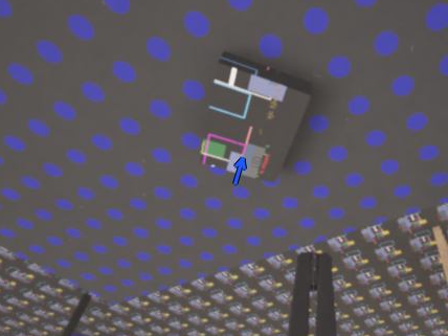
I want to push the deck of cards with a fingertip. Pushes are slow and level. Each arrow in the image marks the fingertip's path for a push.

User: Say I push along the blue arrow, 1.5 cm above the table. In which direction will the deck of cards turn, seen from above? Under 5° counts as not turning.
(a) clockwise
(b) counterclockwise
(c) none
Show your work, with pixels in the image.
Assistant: The push goes from (235, 183) to (242, 159).
In the image, it goes mostly up.
The center of mass is at (252, 125).
The push's line passes through the center of mass.
Pushing up, through the center of mass, slides it with almost no turn.
Answer: c
